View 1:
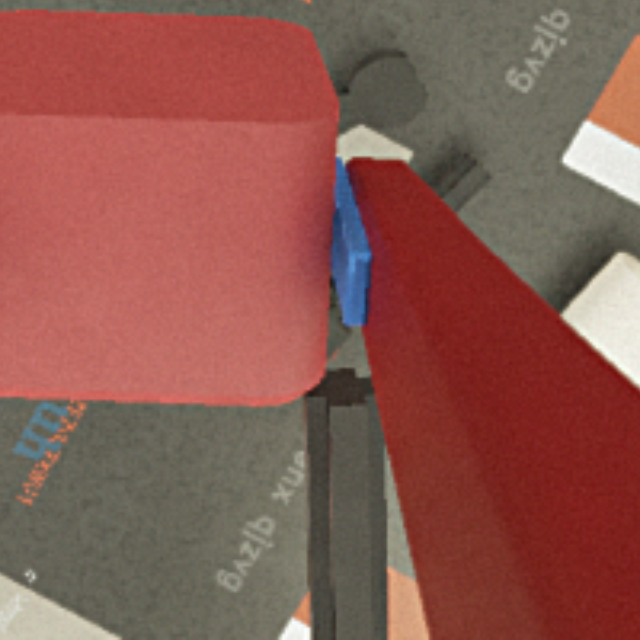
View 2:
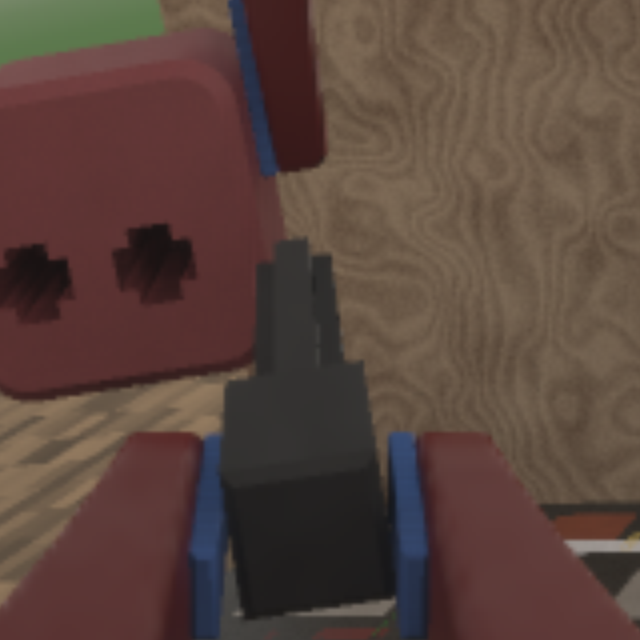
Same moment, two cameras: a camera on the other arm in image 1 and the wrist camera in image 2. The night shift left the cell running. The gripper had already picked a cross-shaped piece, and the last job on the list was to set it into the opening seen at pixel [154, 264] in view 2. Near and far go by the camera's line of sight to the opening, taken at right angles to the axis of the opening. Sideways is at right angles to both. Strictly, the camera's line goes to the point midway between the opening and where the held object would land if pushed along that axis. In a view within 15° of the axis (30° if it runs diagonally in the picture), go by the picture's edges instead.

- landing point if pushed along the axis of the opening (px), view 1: (346, 303)
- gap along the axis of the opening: 9.6 mm

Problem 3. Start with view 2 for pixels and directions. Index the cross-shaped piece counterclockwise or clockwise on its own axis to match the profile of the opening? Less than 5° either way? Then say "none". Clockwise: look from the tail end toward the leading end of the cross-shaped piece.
none
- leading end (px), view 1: (342, 386)
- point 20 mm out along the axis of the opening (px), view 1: (179, 477)
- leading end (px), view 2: (296, 275)
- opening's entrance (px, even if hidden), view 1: (186, 304)

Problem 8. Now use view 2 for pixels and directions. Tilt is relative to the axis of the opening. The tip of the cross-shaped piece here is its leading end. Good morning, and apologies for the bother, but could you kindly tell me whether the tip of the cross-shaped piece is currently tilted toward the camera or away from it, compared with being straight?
Away

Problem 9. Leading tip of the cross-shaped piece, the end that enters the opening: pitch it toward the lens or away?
Toward the lens

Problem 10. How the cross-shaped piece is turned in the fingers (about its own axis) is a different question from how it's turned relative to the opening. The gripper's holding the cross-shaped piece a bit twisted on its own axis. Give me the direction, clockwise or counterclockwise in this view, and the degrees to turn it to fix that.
Clockwise, 8.4°

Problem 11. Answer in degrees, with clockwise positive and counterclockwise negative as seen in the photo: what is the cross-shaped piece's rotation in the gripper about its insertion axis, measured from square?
-8.4°
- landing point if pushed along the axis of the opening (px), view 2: (301, 253)
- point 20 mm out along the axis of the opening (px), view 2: (130, 312)
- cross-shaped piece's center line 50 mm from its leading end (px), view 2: (303, 416)
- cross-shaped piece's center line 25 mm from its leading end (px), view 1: (347, 597)

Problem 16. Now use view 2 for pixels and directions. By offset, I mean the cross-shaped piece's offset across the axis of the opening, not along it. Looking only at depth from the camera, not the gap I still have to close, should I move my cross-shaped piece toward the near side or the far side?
Toward the far side.

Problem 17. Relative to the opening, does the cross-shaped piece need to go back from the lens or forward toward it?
Back from the lens, 7.5 mm.

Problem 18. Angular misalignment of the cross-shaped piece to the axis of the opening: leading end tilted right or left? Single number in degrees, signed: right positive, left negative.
-3.7

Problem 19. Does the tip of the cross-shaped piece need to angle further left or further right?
Further right
